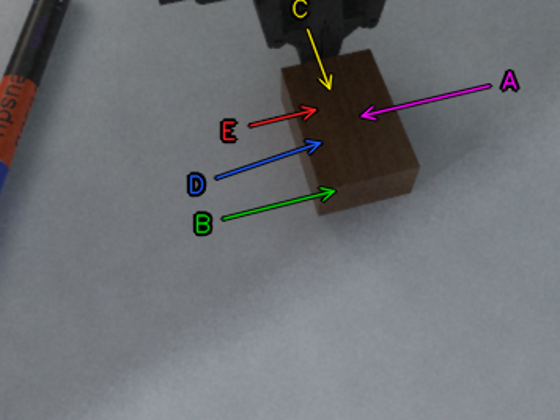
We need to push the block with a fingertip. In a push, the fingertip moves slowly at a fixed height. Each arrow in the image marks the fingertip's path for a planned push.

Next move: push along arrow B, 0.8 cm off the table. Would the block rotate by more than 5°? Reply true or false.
true
